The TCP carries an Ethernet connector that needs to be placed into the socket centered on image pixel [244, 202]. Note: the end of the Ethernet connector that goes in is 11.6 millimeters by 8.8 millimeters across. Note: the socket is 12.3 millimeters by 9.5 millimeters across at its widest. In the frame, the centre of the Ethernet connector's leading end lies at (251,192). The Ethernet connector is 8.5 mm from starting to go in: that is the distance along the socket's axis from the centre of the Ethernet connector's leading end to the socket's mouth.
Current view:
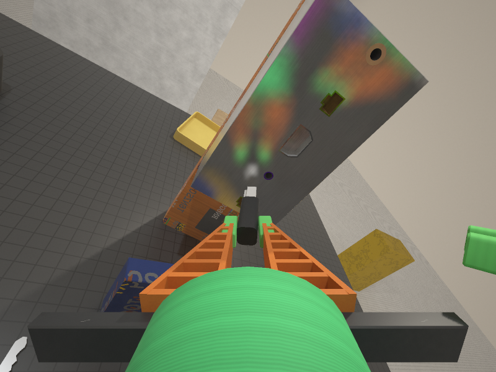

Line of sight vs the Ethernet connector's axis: 35 deg
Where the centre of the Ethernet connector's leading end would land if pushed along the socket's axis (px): (252,186)
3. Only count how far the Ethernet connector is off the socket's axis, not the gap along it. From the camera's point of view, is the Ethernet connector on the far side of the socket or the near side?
The near side
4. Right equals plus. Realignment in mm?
-5.2 mm
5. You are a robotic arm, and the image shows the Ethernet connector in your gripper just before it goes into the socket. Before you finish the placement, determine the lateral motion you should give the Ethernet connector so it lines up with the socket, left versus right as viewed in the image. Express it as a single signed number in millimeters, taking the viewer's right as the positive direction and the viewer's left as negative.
-5.2 mm
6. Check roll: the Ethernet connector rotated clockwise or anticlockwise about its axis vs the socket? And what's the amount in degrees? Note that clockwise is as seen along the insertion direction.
Anticlockwise, 34 deg
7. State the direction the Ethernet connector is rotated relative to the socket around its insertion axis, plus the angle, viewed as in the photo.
counterclockwise, 34°
